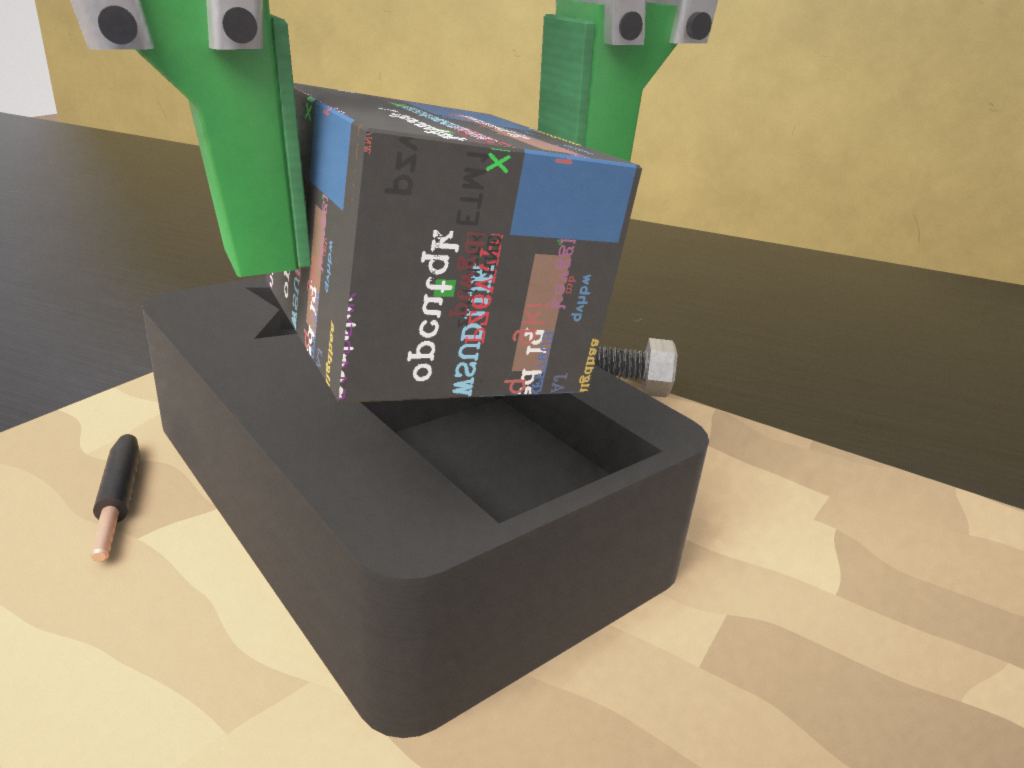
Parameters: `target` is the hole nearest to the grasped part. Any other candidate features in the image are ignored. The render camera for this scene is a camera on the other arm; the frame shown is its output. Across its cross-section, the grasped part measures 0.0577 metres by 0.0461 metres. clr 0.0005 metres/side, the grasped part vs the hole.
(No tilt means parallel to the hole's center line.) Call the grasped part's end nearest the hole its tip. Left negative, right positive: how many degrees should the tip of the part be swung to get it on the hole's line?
6°
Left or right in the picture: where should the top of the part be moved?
Left
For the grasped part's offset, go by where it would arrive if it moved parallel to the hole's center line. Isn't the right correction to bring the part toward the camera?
No
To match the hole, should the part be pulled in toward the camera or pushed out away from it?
Pushed out
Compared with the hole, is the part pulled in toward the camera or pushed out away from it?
Pulled in
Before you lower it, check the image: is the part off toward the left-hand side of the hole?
Yes
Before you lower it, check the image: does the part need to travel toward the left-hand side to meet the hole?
No
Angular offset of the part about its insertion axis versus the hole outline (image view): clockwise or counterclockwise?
clockwise
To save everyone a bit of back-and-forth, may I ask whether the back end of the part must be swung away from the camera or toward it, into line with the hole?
Toward
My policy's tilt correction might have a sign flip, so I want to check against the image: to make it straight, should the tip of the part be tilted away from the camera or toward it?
The tip should be tilted away from the camera.
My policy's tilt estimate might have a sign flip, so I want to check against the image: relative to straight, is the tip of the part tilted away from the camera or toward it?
The tip is tilted toward the camera.
